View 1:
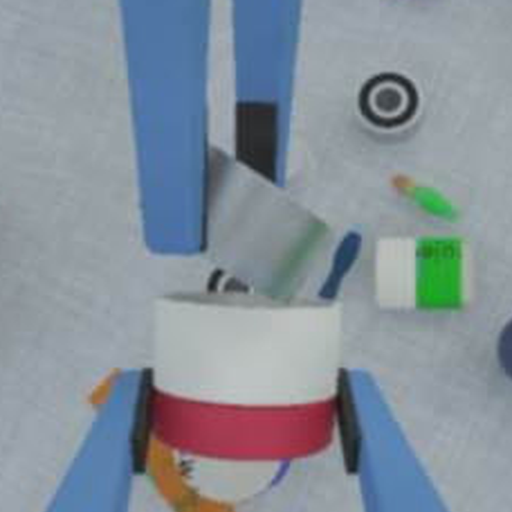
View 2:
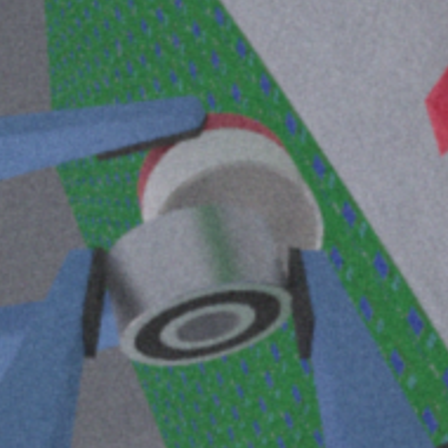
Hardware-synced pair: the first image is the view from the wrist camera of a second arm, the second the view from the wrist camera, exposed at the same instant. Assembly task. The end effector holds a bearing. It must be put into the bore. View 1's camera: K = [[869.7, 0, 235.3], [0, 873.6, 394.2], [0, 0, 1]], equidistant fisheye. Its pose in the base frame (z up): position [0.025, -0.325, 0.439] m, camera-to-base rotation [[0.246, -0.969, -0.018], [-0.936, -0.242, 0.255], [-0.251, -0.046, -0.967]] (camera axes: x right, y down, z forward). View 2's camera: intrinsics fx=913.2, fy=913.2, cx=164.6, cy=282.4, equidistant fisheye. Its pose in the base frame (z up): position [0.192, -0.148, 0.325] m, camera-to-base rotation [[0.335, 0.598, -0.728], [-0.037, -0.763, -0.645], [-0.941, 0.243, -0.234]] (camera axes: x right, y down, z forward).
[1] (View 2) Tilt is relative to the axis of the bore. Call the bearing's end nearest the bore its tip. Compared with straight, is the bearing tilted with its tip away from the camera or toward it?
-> It's tilted with its tip toward the camera.
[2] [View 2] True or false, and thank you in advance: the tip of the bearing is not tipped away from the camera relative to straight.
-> True
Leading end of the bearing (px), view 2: (187, 252)
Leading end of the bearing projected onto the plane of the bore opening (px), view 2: (181, 231)
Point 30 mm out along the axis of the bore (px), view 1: (255, 160)
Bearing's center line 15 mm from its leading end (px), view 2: (204, 314)
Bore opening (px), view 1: (249, 299)
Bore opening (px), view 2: (237, 241)
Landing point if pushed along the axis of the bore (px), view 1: (211, 302)
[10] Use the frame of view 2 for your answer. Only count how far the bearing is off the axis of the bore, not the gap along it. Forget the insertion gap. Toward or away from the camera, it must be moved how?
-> Away from the camera
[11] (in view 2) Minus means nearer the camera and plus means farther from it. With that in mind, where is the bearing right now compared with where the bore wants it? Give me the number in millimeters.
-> -7.2 mm
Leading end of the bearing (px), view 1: (213, 253)
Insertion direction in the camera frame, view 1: [-0.04, 0.98, 0.19]
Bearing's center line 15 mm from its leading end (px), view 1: (255, 192)
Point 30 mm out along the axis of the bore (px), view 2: (265, 313)
